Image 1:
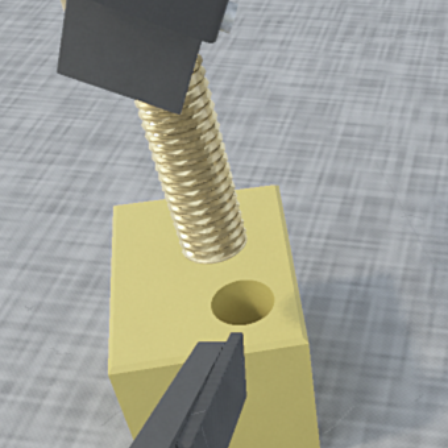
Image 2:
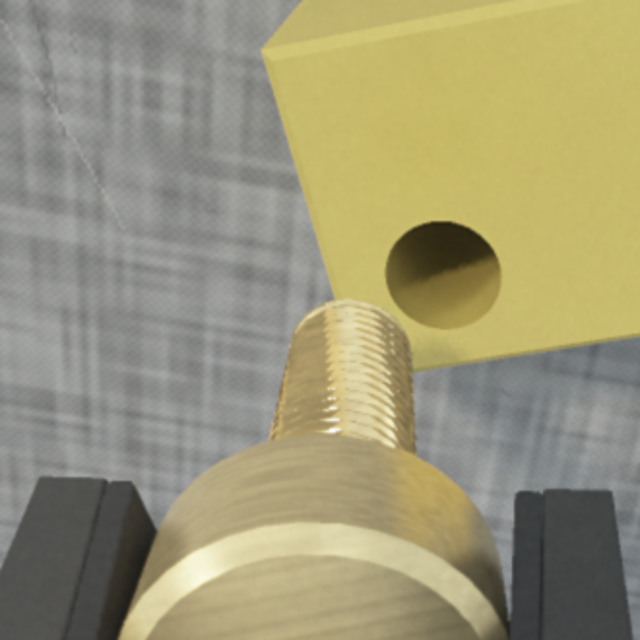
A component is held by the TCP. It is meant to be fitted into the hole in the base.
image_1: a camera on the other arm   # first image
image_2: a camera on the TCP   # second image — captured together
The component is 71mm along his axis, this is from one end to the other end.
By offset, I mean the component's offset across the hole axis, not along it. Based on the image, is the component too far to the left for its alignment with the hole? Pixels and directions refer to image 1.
Yes
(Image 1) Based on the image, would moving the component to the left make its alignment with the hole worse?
Yes
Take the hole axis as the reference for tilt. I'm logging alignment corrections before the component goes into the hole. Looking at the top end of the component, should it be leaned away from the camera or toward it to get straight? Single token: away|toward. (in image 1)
toward
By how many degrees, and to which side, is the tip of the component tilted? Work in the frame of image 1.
4° to the right
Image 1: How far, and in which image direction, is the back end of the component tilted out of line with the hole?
4° to the left
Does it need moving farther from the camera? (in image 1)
Yes.
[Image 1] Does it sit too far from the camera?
No.
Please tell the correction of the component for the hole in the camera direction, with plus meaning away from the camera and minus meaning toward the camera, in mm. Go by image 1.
+8.7 mm
